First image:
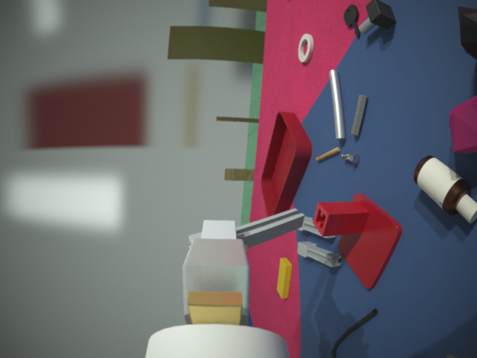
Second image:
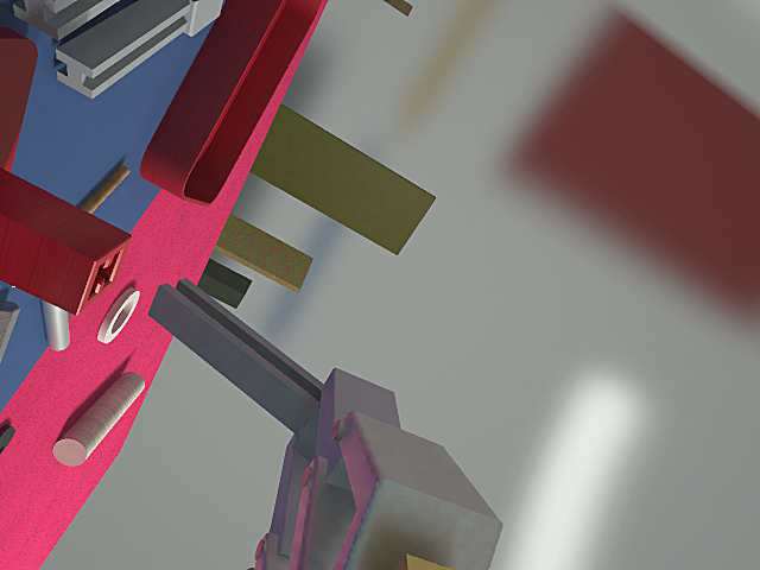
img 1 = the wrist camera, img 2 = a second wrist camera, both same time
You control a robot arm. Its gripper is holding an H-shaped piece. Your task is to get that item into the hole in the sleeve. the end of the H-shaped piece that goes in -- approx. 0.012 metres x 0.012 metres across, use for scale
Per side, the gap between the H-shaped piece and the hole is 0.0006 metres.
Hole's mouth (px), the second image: (106, 274)
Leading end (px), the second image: (167, 295)
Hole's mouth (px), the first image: (320, 219)

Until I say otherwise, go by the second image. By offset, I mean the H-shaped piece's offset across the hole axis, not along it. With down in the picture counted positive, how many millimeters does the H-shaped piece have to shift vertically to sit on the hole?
2 mm
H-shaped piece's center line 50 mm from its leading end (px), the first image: (247, 235)

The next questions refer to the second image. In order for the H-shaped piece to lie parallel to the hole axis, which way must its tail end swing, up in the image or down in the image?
Up

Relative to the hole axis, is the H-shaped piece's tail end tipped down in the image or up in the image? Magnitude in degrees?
Down, 11°
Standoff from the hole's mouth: 19 mm
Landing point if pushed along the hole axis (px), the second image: (113, 269)
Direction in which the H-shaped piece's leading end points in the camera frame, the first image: [0.87, -0.17, 0.46]
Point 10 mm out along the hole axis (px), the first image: (309, 219)
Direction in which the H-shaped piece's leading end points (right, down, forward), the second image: [-0.80, -0.56, 0.19]

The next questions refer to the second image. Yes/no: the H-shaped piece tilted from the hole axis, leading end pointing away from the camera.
Yes

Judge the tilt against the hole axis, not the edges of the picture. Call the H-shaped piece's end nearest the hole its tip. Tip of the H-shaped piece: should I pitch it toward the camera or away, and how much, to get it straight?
Toward, 20°
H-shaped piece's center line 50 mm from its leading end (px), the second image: (282, 386)
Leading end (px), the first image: (298, 217)
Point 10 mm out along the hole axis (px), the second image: (136, 289)

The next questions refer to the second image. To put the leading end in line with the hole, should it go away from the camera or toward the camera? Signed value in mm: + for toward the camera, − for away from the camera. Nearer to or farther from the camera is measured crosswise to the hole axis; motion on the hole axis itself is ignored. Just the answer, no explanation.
3

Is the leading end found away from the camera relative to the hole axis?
Yes
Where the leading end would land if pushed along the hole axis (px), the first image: (318, 216)

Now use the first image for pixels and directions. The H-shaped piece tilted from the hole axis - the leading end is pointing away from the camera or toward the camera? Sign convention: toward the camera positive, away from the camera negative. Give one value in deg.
-18

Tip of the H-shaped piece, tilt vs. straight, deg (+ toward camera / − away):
-18°

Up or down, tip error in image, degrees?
Up 15°

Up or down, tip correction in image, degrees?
Down 15°
